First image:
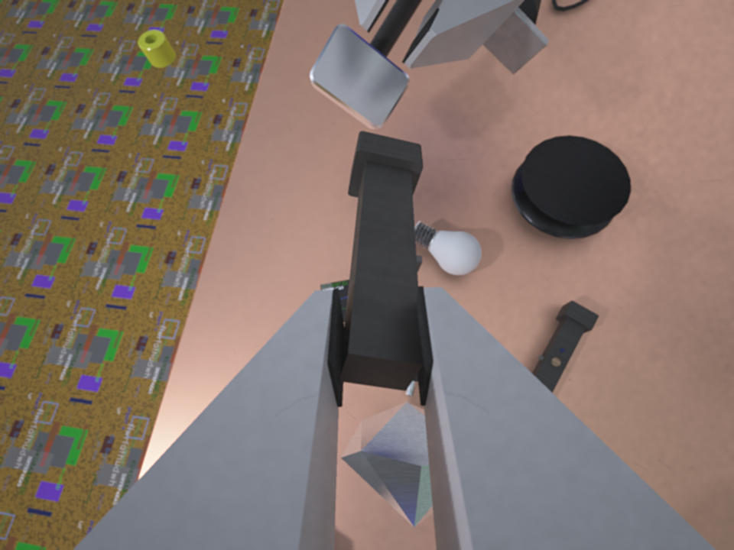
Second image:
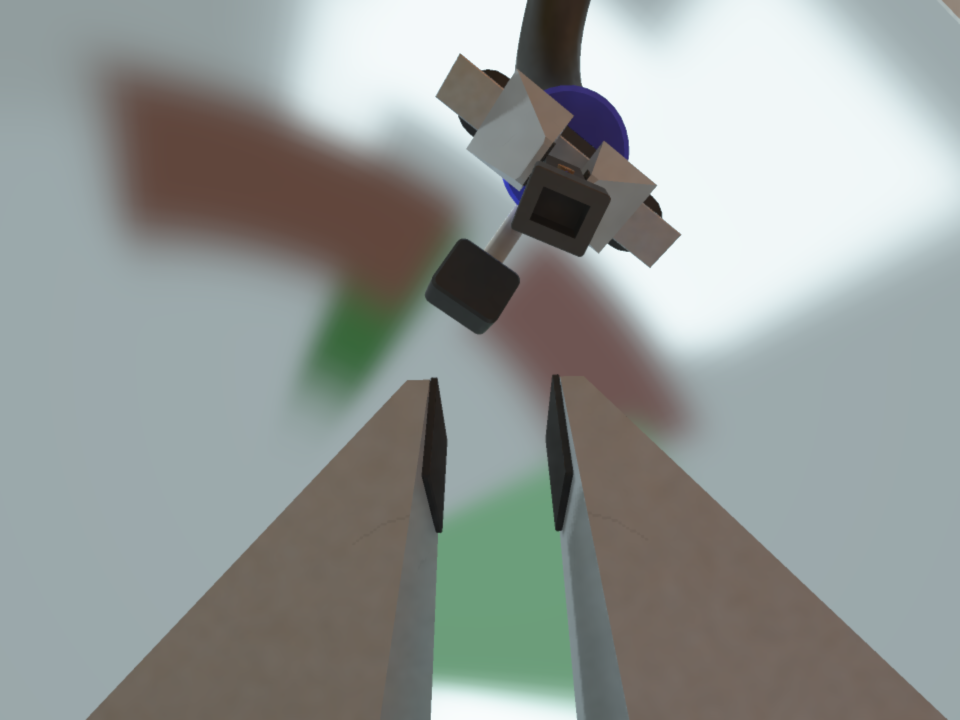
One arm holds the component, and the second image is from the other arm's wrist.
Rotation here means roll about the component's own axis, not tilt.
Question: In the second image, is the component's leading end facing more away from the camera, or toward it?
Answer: Toward
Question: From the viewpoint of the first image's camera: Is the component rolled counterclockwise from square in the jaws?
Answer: No
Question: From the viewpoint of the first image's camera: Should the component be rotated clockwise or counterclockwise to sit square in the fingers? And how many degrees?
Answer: 14° counterclockwise
